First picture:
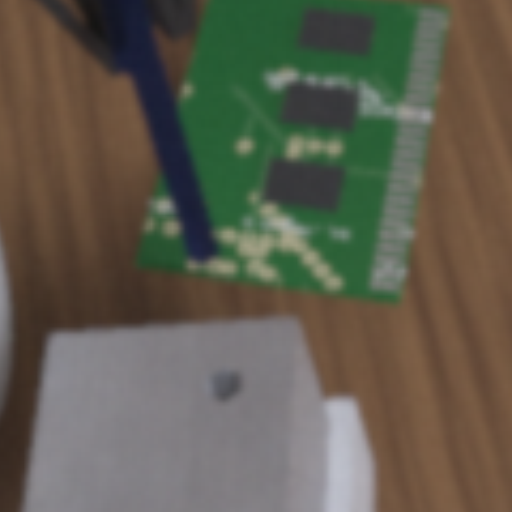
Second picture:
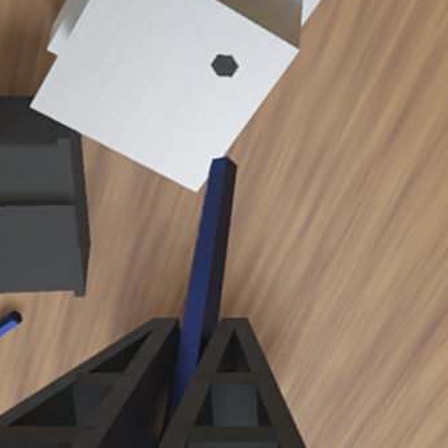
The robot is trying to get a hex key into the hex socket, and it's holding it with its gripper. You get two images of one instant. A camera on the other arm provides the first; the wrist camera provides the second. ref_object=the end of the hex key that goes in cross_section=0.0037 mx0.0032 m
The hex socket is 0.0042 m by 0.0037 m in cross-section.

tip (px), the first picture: (204, 253)
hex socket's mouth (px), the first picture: (224, 384)
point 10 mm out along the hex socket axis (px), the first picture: (203, 330)
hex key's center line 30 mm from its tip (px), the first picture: (135, 33)
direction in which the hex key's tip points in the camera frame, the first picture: [0.20, 0.70, 0.69]
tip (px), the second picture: (223, 167)
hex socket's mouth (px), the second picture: (224, 65)
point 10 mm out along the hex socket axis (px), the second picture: (215, 100)
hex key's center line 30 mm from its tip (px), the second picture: (195, 347)
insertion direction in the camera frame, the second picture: [-0.02, -0.53, 0.85]
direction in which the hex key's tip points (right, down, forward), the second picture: [-0.06, -0.50, 0.86]
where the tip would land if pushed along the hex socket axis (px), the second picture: (241, 77)
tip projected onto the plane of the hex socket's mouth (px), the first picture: (251, 384)
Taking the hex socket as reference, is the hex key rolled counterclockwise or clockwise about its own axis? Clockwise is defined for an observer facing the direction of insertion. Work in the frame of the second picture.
counterclockwise
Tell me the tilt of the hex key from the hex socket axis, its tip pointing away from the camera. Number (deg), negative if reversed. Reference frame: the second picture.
2.4
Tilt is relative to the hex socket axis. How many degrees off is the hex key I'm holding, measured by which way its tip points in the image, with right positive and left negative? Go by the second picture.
-1.7°
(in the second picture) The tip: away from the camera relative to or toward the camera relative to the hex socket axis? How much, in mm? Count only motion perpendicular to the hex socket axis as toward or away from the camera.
away, 1 mm
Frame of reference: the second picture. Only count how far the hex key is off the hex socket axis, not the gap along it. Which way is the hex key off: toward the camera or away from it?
Away from the camera, 1 mm.
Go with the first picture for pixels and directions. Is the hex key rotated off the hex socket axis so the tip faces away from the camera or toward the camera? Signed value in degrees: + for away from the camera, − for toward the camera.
-2.4
